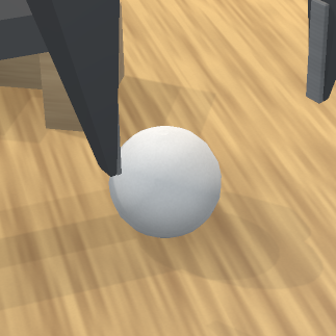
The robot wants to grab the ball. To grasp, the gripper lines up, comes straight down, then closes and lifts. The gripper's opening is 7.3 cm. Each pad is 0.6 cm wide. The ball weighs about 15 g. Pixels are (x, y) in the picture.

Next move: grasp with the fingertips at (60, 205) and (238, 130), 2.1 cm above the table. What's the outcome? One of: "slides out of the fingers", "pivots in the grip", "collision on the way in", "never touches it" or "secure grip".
secure grip
